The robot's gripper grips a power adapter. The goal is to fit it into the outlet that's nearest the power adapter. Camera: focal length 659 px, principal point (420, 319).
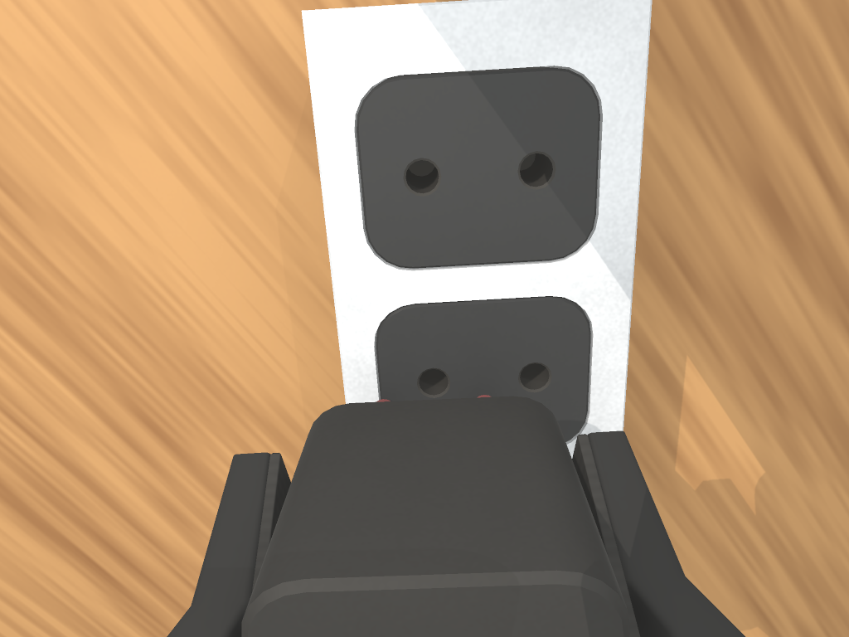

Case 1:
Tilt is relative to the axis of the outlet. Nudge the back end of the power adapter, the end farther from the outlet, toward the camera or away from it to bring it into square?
Away from it
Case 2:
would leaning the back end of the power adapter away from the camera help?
yes
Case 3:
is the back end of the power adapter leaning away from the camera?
no
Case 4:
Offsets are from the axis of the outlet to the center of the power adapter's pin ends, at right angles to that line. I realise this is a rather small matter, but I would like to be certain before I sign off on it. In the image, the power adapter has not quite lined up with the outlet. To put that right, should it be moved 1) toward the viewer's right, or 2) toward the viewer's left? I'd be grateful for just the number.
1
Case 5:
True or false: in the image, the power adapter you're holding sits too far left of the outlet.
True
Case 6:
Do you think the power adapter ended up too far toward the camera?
No
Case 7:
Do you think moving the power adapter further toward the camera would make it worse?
No
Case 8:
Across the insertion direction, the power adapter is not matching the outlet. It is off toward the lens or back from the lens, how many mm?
Back from the lens, 3.8 mm.
